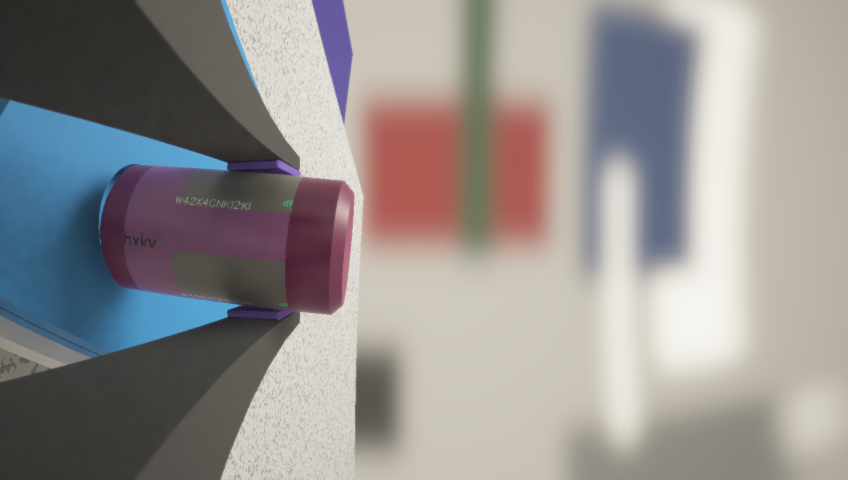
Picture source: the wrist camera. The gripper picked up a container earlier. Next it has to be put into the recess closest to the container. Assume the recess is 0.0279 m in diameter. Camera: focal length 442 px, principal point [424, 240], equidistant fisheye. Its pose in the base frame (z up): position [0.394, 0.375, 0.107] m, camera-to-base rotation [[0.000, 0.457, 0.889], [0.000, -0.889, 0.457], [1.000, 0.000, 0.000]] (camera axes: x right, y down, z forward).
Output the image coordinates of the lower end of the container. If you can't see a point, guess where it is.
[128, 225]
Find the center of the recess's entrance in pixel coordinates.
[137, 225]
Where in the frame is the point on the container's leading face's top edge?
[133, 174]
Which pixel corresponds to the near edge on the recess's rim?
[98, 226]
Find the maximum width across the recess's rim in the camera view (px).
124
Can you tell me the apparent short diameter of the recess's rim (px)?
70
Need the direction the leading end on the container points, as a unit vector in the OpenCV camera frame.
[-0.99, -0.10, -0.11]
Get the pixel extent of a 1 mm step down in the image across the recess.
4.4
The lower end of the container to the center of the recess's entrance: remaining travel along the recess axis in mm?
3.6 mm
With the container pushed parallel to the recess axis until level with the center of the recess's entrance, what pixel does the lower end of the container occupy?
[115, 226]
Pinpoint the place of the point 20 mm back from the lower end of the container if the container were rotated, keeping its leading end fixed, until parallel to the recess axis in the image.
[208, 224]
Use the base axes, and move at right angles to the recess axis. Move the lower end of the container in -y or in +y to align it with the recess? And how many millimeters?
4.0 mm +y
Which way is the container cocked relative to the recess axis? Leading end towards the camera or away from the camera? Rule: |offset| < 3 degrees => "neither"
Towards
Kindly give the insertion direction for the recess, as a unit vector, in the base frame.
[0.00, 0.00, -1.00]
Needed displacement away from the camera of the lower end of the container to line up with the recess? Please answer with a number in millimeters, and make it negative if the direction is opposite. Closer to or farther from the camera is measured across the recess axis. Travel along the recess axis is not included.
8.1
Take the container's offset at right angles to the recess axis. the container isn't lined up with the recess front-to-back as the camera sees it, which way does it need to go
back, away from the camera
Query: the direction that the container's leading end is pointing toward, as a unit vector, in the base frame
[-0.14, 0.03, -0.99]
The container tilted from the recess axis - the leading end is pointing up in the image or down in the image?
Up
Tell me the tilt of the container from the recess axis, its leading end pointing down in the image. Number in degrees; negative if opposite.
-6
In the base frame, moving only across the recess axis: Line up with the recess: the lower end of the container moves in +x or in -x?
+x
